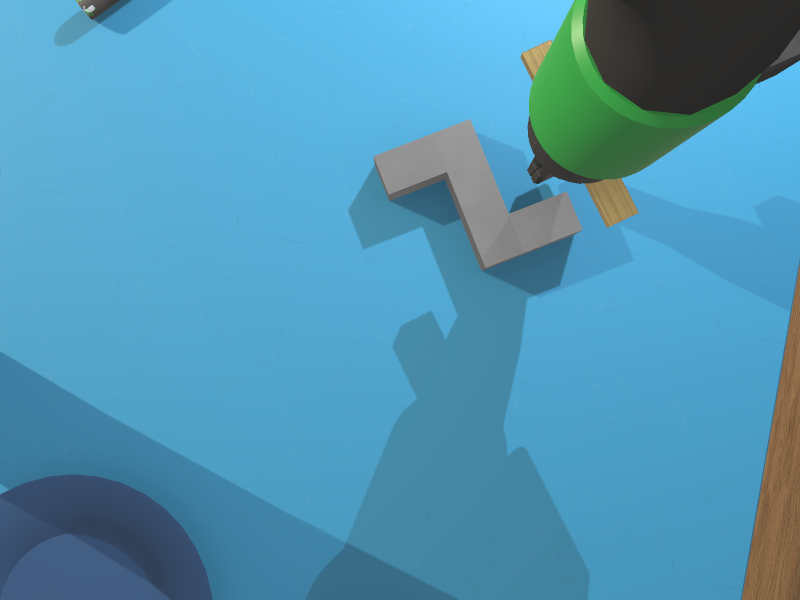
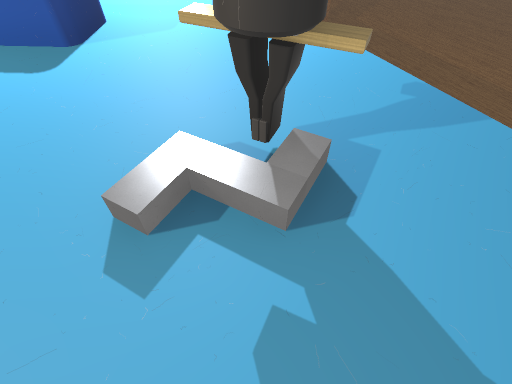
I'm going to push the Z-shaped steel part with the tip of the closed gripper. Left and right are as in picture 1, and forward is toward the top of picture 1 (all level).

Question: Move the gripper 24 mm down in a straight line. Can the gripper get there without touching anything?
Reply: No
